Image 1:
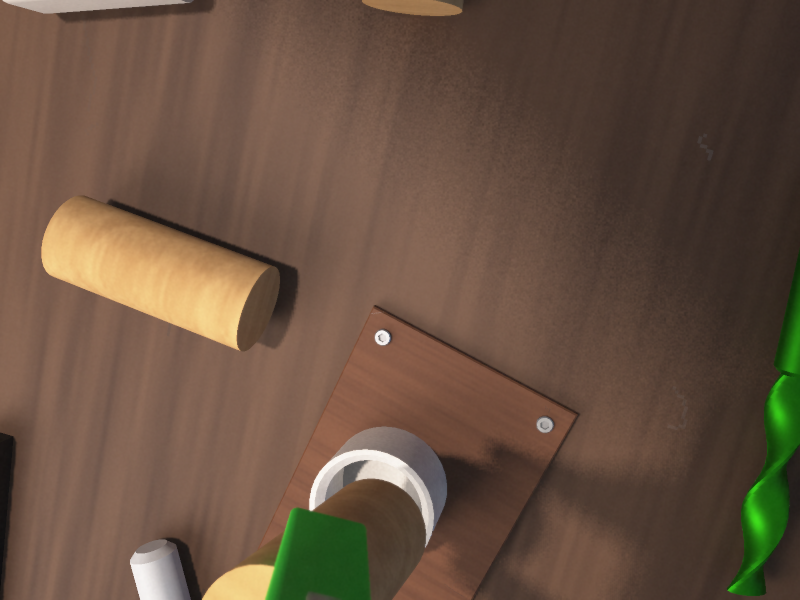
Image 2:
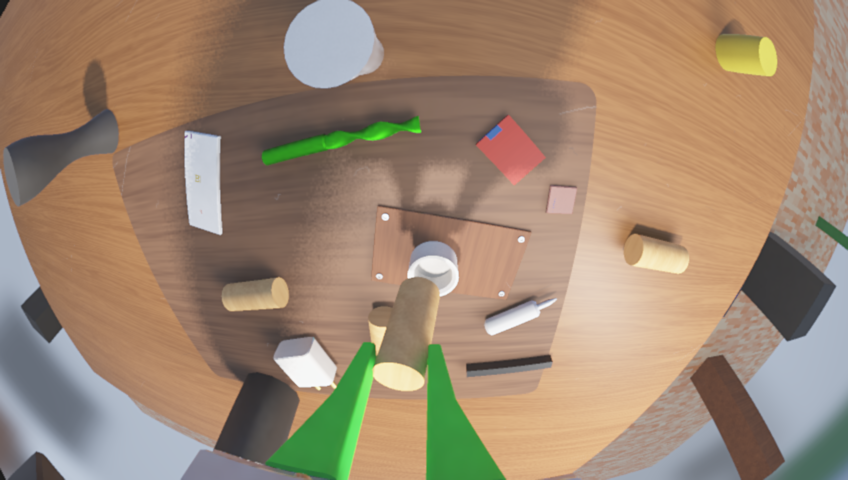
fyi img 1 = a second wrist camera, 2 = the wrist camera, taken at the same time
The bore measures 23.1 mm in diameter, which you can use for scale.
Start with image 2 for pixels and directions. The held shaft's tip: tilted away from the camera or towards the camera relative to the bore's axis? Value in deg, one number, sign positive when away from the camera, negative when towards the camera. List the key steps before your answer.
If it were straight, the held shaft would be seen about 39° from end-on
It's seen about 44° from end-on
Its tail end leans 44 - 39 = 5° away from the camera, so its tip points towards the camera
Final answer: -5
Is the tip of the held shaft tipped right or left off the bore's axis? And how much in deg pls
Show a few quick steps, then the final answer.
Tip at [419, 292]
50 mm back along its center line: [398, 374]
If it were straight, that would be at [413, 370]
The difference has a component of 15.0 px left
At about 2.5 px/mm, that's 15.0 / 2.5 = 6.0 mm
Its tail end leans asin(6.0 / 50) = 7° that way, so its tip points right
Final answer: 7 deg right
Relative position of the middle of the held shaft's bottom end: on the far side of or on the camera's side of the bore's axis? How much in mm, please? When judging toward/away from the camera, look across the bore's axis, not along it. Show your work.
Image 2: tip at [419, 292], bore at [433, 277]
Image 1: tip at [374, 531], bore at [370, 511]
Let g be the gap along the axis, d the offset away from image 2's camera, and s the offset to the right in image 2
s ≈ -6.9 mm
In image 2 it looks 8.1 mm out along the axis: 0.59 g + 0.81 d + 0.03 s = 8.1
In image 1 it looks 2.8 mm across the axis (right is positive): -0.98 d + 0.21 s = 2.8
Solving: g = 20.0 mm, d = -4.3 mm
Final answer: 4.3 mm to the camera's side
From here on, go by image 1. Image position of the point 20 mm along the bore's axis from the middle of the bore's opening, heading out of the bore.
[344, 551]
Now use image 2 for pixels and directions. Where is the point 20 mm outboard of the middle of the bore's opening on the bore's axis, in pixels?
[432, 299]
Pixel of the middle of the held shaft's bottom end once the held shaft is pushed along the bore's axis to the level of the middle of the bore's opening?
[421, 270]
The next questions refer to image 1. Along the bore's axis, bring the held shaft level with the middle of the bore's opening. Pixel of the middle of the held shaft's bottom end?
[397, 492]
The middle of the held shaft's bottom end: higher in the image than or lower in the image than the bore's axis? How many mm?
5.1 mm higher
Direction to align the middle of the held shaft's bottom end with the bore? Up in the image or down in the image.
Down
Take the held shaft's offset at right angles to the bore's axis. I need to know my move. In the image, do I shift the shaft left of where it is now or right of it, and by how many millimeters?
Left of it, 6.4 mm
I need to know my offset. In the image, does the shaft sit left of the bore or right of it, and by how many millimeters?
Right of it, 6.4 mm
